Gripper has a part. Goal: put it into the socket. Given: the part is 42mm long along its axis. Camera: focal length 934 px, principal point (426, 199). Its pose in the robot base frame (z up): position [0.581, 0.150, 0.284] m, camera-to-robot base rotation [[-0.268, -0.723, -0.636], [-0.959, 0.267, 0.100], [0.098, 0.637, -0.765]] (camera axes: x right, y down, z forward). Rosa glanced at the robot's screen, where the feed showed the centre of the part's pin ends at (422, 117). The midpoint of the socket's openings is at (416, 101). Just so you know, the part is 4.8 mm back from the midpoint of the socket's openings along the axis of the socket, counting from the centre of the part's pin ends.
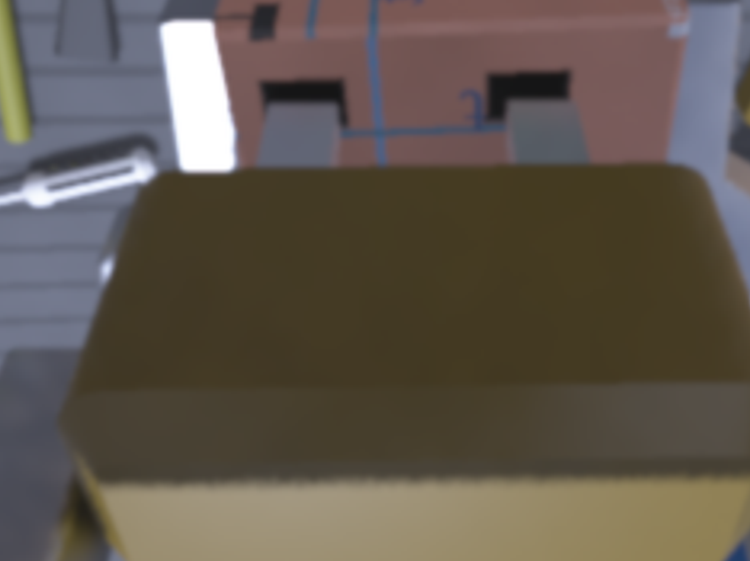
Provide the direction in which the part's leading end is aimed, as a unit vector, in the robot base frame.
[-0.01, -0.09, -1.00]
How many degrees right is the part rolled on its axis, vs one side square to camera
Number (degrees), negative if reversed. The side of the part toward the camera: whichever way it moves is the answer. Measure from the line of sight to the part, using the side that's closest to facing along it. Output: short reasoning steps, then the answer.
Across its leading end, its midline runs from (271, 119) to (573, 115)
Square to the camera, that would run from (271, 119) to (573, 115)
So it's rolled about 0°
Final answer: 0
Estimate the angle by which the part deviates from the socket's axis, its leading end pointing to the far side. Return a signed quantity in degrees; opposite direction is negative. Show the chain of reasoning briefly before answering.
Leading end at (422, 117)
30 mm back along its center line: (425, 369)
If it were straight, that would be at (425, 369)
The difference has a component of 0.0 px to the near side
At about 9.28 px/mm, that's 0.0 / 9.28 = 0.0 mm
Its tail end leans asin(0.0 / 30) = 0° that way
Final answer: 0
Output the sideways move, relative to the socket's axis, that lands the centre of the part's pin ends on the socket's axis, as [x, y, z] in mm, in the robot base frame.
[-1.3, 1.0, -0.1]
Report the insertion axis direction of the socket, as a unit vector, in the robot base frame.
[-0.01, -0.09, -1.00]
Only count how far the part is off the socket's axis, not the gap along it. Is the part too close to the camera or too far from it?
Too close
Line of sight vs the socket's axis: 34°
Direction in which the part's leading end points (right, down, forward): [-0.01, -0.65, 0.76]
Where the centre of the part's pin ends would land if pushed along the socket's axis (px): (422, 88)
